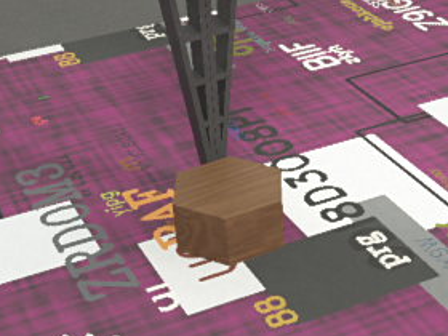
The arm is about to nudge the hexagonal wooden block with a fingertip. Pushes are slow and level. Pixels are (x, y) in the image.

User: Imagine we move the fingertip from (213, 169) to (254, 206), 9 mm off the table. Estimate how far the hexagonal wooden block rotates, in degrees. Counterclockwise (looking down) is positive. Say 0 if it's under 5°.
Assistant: -23
